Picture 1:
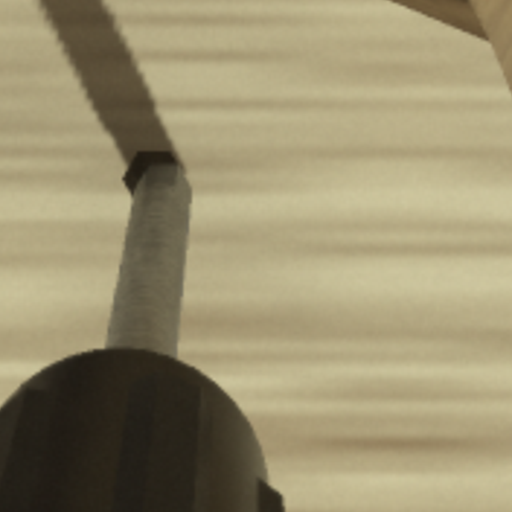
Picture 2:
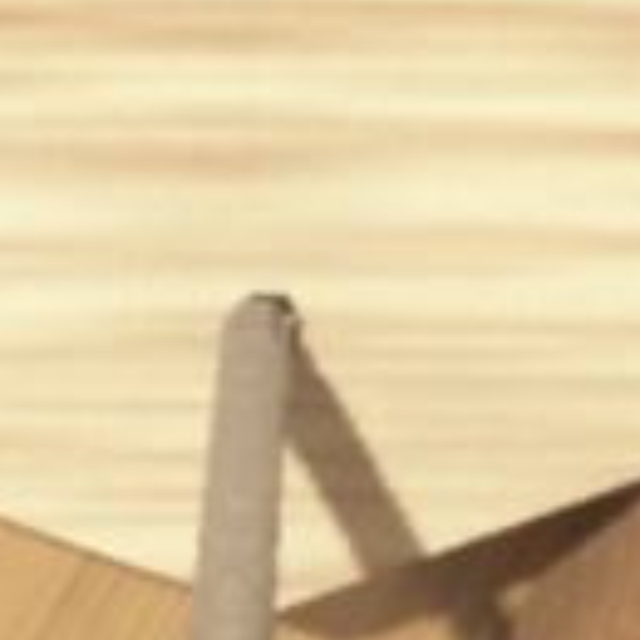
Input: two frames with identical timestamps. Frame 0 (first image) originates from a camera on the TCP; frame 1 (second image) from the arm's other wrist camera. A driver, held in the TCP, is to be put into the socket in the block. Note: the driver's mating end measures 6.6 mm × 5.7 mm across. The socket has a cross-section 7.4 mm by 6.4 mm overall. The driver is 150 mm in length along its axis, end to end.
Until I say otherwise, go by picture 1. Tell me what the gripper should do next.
Shift the driver 1.3 mm left. Then slide it straight in.
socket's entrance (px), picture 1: x=153, y=178
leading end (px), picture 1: x=163, y=188
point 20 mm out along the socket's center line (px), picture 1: x=145, y=231
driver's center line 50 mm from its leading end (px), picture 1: x=141, y=344
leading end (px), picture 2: x=255, y=325
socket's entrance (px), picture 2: x=268, y=325
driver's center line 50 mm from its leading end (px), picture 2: x=235, y=577
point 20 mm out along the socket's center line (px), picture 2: x=262, y=413
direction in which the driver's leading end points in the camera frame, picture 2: [0.00, -0.45, 0.89]
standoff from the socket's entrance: 1.6 mm
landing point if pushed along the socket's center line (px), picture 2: x=256, y=319
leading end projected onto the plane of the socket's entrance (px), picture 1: x=164, y=184
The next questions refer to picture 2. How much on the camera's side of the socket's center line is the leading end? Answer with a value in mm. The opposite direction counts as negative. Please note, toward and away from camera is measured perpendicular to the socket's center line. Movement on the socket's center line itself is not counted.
0.5
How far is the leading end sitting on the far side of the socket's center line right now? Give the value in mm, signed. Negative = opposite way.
-0.5
